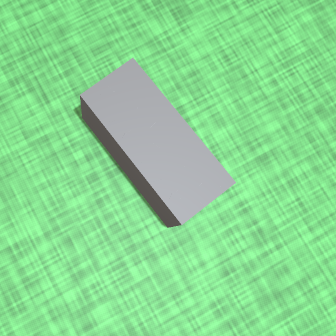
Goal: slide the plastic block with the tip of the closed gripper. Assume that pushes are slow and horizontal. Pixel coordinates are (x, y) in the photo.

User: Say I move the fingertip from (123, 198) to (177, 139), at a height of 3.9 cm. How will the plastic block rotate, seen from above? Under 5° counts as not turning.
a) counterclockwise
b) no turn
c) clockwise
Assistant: a
